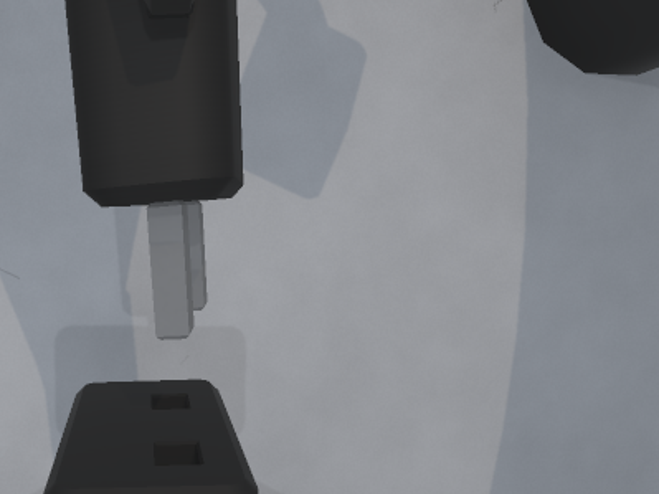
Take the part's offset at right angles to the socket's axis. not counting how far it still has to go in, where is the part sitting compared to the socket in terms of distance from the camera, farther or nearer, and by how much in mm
farther, 2.6 mm
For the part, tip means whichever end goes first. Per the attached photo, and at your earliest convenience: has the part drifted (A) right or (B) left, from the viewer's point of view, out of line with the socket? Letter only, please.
A
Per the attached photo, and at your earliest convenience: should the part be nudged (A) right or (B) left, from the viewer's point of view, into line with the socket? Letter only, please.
B
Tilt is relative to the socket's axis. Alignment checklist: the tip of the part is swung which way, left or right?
right
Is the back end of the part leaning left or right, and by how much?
Left, 3°
